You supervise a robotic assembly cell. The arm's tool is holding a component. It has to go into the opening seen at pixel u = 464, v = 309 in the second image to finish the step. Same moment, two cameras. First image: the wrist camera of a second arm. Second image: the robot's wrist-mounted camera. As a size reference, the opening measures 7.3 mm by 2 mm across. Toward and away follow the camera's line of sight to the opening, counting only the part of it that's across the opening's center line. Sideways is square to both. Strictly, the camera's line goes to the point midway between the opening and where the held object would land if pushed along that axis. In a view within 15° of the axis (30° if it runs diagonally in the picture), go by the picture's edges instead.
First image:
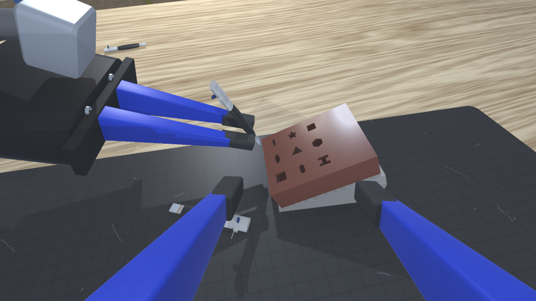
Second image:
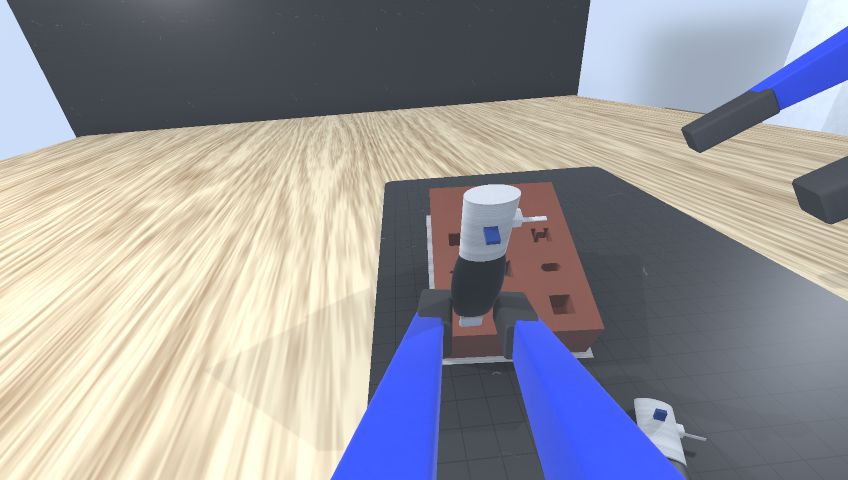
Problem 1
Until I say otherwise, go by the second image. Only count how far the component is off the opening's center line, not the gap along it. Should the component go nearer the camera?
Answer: No

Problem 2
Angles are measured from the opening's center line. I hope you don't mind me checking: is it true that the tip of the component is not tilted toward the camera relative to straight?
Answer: Yes

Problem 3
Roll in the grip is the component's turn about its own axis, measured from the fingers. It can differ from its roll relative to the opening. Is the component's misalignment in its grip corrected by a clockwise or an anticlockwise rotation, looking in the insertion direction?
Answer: Clockwise

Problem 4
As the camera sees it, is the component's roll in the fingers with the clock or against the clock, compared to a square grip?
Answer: against the clock

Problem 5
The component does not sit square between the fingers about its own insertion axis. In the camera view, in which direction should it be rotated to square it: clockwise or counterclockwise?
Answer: Clockwise

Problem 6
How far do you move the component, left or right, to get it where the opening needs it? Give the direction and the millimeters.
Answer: 2.5 mm left

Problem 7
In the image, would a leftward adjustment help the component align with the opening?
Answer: Yes
